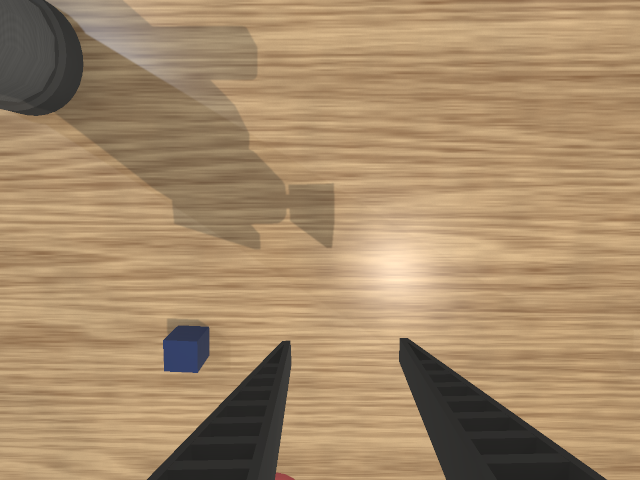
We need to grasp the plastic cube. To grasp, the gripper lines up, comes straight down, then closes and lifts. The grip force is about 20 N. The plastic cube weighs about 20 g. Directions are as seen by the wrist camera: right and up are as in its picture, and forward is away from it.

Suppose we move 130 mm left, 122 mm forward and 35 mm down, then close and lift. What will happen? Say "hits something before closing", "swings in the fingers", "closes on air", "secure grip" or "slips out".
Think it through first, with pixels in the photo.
Open fingertips: (158, 342) and (218, 341)
Their height above the table: 10 mm
Way in: clear.
The fingers overlap it by 18 mm from their tips.
Width at the pads: 28 mm
Once gripped, the pads press on it head-on.
Weight: about 20 g
Center of mass: (187, 348), 3 mm horizontally from the middle of where it's gripped
The pads can hold that.
Answer: secure grip
